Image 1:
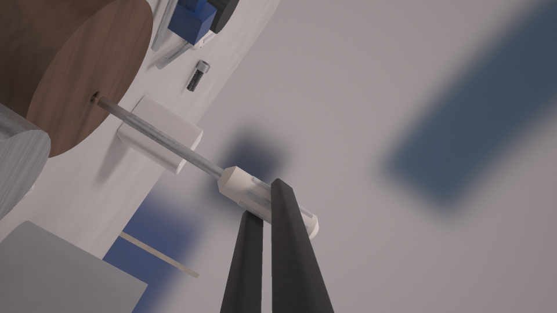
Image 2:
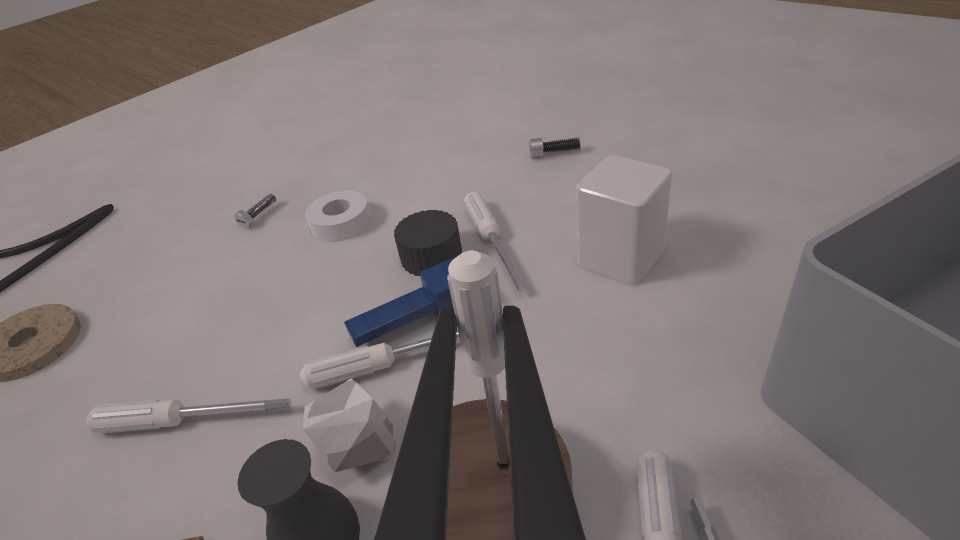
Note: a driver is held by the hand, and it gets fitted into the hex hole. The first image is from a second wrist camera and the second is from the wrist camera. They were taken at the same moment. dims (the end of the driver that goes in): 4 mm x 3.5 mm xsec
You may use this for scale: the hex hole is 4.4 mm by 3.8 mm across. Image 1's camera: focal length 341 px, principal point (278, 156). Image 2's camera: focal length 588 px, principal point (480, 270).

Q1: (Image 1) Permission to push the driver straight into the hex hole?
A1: Not yet. Turn the driver 6° anticlockwise, as seen from its tail end. Then guide it straight in.
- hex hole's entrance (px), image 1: (94, 97)
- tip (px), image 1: (100, 100)
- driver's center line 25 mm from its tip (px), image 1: (167, 141)
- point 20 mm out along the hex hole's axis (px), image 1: (149, 130)
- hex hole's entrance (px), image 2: (503, 463)
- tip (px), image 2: (503, 459)
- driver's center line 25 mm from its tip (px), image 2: (495, 414)
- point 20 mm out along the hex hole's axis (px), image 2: (498, 427)
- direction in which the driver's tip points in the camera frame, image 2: [0.12, 0.76, 0.64]
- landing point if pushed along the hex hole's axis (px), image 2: (503, 463)
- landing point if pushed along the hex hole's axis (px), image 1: (94, 97)
